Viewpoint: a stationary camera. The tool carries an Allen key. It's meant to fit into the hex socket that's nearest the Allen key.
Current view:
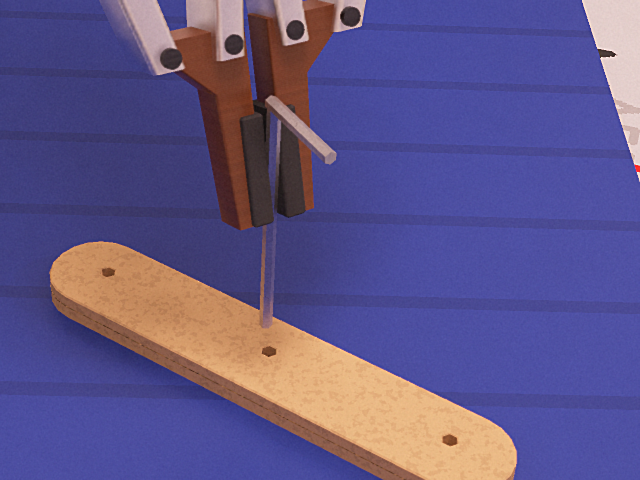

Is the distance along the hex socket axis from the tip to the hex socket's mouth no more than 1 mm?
No
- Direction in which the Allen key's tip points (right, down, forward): [-0.05, 0.78, 0.62]
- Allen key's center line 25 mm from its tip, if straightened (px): (268, 246)

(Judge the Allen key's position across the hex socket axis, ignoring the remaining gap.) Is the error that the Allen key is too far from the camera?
No

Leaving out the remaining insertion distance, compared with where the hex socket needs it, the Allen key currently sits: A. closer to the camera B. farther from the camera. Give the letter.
A
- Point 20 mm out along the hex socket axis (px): (271, 290)
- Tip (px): (265, 325)
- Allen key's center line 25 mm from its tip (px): (268, 246)

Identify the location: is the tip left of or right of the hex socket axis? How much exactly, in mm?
Left, 1.1 mm
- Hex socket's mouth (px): (269, 350)
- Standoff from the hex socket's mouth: 10.4 mm
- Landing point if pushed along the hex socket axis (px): (264, 355)
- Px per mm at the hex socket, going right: 4.0
